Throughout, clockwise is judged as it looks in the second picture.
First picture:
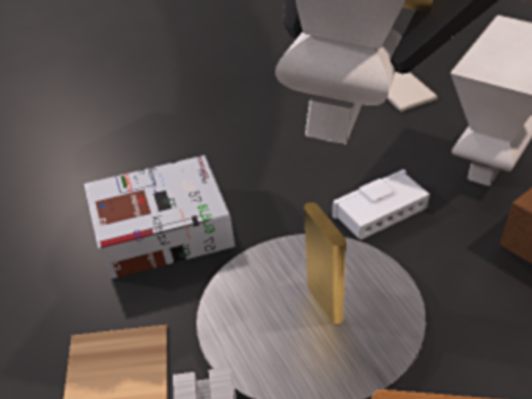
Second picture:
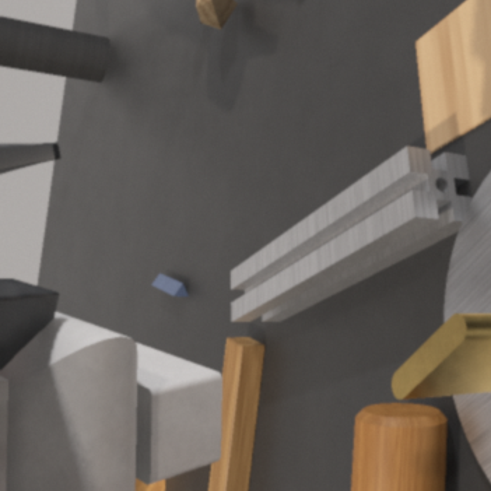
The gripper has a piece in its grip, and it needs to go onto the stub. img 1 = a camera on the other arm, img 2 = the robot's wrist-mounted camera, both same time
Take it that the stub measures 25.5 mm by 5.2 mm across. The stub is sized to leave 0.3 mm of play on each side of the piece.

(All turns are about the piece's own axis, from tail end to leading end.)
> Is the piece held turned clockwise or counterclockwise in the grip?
Counterclockwise
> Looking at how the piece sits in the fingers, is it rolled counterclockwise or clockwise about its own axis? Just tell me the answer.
Counterclockwise
